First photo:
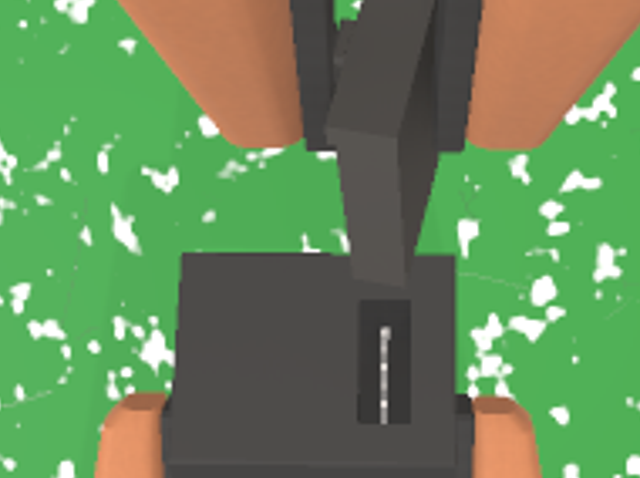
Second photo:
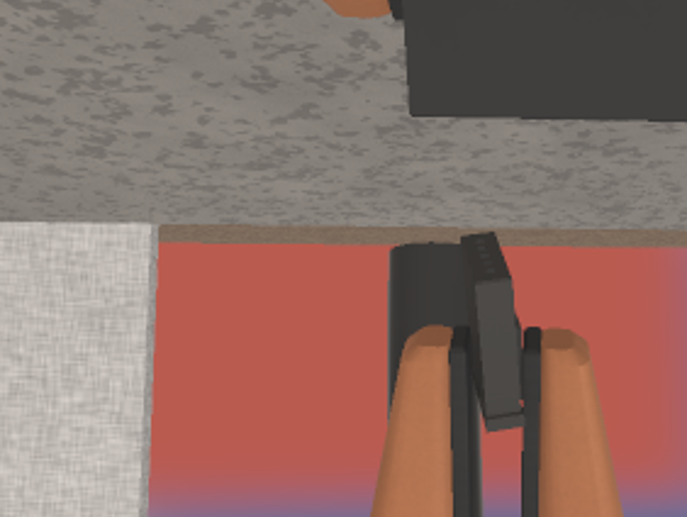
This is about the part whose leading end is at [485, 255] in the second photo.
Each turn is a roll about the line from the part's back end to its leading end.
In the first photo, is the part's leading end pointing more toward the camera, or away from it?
away
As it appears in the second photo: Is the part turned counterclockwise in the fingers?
yes
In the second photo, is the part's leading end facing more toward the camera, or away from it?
toward
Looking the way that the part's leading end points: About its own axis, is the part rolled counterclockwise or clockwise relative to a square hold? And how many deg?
13° clockwise
